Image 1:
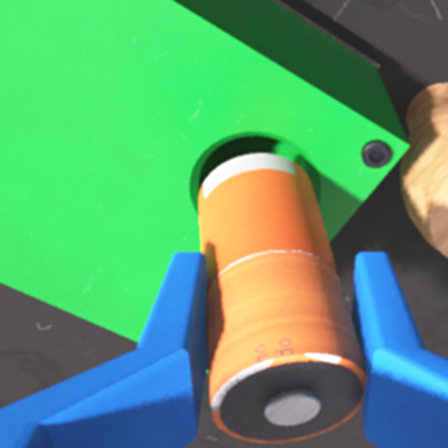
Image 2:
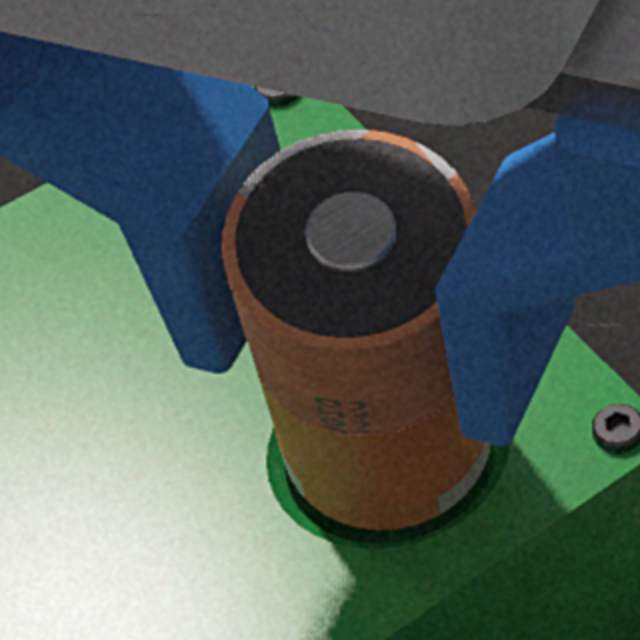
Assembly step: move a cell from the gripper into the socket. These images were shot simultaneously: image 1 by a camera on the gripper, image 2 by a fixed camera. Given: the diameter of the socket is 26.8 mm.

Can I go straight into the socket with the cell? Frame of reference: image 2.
No. Swing the cell's rear end 13° further from the camera, pivoting on its tip. Then slide it straight in.

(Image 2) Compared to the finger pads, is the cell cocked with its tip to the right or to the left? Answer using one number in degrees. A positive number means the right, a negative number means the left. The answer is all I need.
-9
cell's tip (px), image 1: [256, 197]
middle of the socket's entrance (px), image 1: [255, 191]
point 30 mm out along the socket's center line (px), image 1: [249, 274]
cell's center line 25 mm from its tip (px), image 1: [271, 283]
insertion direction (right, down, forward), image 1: [0.00, -0.47, 0.88]
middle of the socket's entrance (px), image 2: [389, 444]
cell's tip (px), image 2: [387, 432]
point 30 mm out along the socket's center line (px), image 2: [351, 291]
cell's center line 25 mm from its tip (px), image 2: [371, 343]
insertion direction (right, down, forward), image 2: [0.01, 0.66, 0.75]
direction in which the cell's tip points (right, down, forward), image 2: [-0.08, 0.49, 0.87]
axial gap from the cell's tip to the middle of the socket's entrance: 2.8 mm
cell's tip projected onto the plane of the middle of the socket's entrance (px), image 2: [391, 445]
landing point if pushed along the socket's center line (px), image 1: [256, 191]

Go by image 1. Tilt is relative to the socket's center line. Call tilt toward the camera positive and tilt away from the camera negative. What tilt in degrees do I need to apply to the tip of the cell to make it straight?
-9°

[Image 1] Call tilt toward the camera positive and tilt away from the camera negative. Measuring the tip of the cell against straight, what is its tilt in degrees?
+9°
